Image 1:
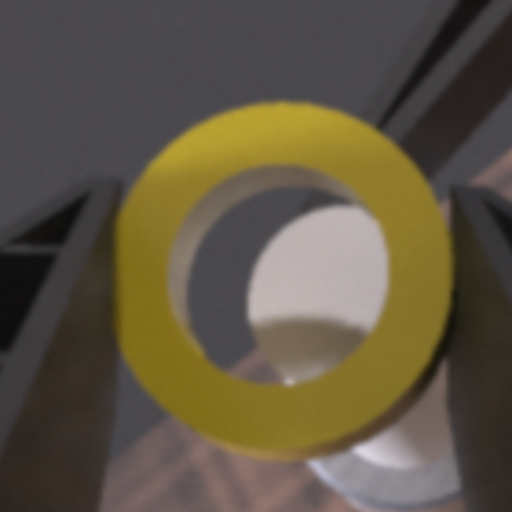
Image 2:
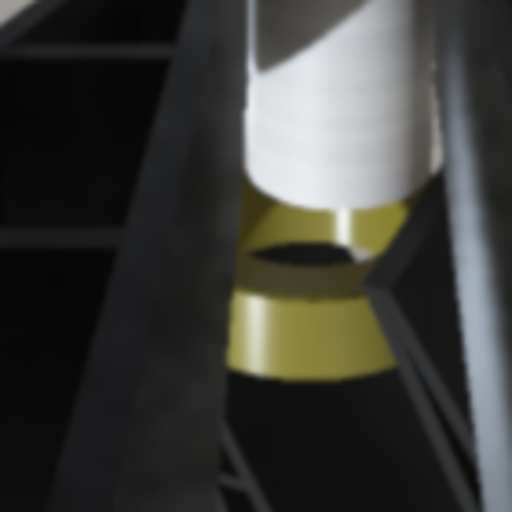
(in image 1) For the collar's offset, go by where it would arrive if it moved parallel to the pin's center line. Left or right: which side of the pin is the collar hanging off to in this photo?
left
